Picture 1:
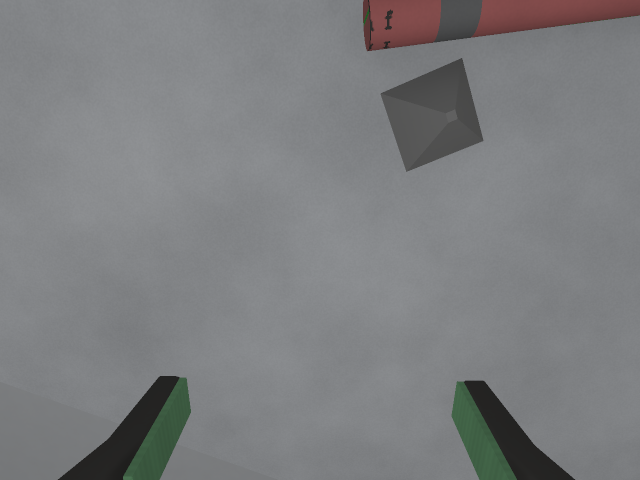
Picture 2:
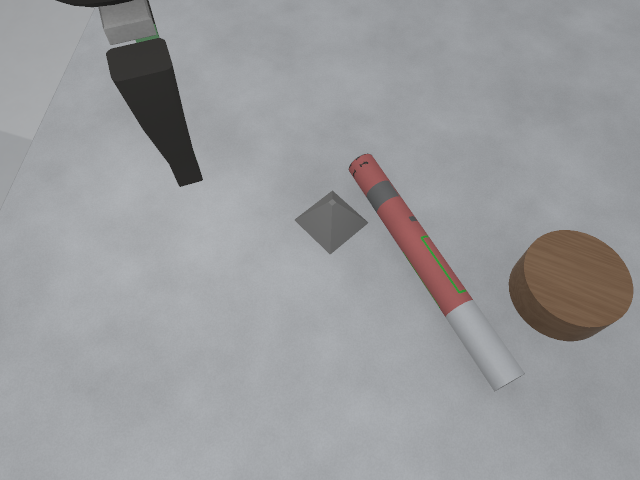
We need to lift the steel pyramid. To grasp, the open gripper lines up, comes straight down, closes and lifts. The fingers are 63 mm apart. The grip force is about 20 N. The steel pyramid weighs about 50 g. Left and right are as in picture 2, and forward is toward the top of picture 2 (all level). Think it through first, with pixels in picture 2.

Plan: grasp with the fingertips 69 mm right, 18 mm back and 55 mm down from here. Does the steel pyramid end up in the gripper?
Open fingertips: (303, 171) and (343, 265)
Their height above the table: 11 mm
Way in: clear.
The fingers overlap it by 9 mm from their tips.
They meet a corner or a slope.
That's too steep for friction to hold.
Answer: No.
